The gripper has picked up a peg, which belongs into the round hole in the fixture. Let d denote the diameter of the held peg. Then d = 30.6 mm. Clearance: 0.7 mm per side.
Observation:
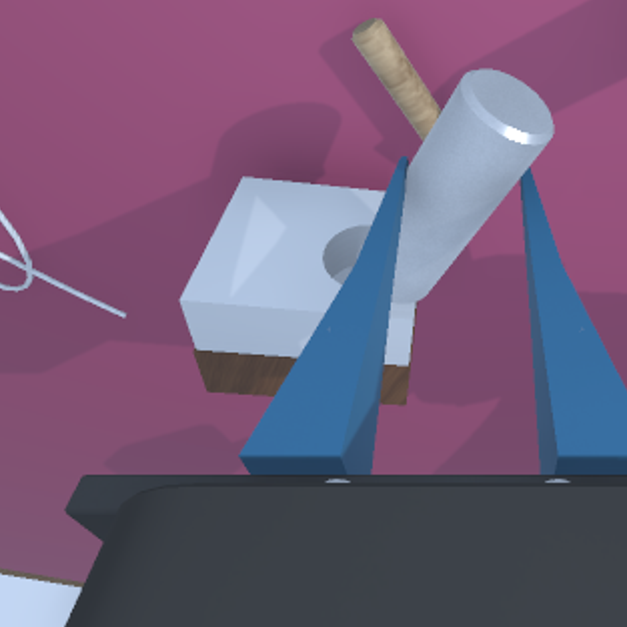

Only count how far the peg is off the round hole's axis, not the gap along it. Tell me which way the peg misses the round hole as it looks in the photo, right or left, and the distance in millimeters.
Right, 11 millimeters
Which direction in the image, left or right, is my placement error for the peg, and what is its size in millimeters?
Right, 11 mm
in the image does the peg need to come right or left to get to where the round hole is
left
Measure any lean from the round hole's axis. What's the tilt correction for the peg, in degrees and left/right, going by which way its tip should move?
20° right
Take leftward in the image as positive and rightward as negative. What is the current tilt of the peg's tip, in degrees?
20°
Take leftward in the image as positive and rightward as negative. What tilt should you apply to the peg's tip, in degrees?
-20°
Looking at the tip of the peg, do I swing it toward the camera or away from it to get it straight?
Toward
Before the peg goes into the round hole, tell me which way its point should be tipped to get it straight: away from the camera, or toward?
Toward
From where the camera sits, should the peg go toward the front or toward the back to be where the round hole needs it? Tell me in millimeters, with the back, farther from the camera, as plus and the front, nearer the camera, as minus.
+11 mm
